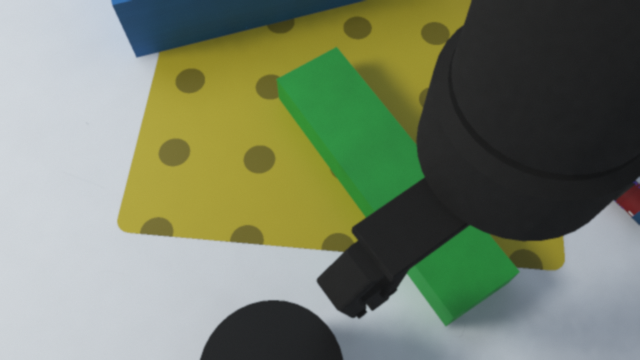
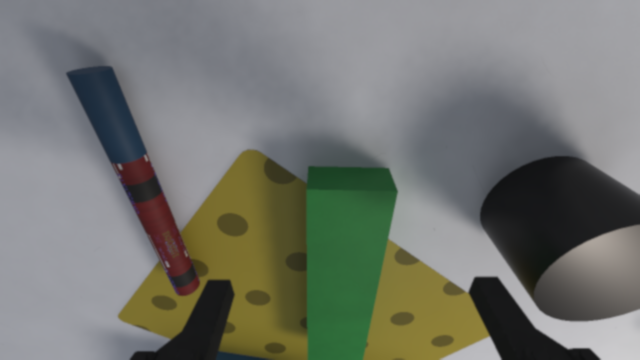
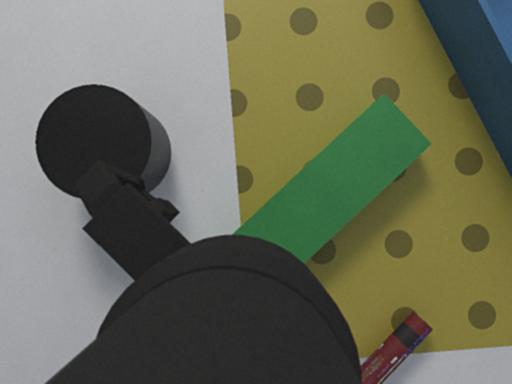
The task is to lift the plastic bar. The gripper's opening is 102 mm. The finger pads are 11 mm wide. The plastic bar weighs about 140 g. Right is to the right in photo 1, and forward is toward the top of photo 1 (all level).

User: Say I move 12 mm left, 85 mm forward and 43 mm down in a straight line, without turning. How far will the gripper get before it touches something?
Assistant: About 75 mm
